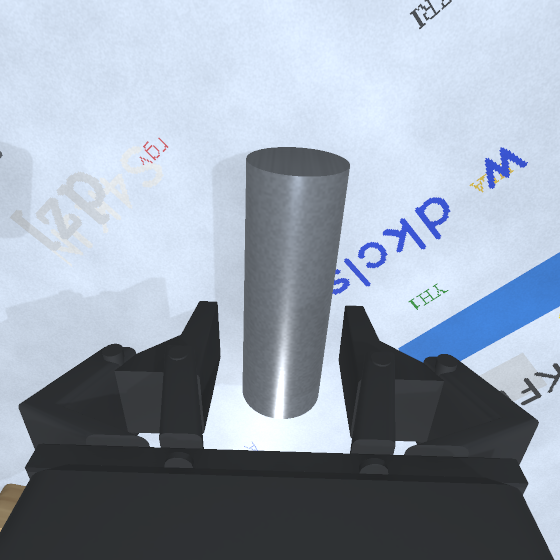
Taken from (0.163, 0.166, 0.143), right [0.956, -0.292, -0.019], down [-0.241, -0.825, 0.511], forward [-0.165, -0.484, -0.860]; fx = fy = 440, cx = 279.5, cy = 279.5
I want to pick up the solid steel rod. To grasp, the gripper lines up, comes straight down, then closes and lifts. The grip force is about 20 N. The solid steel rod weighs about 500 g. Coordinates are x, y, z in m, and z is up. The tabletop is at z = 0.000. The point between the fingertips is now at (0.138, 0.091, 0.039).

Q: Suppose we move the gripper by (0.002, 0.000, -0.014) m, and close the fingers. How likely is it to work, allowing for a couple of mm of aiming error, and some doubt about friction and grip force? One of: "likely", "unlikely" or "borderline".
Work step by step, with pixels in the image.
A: Open fingertips: (229, 302) and (341, 306)
Their height above the table: 0.025 m
Way in: clear.
The fingers overlap it by 0.005 m from their tips.
They meet a corner or a slope.
That's too steep for friction to hold.
Answer: unlikely

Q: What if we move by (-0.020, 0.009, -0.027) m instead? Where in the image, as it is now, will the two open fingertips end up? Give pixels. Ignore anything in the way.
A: (168, 275) and (272, 278)
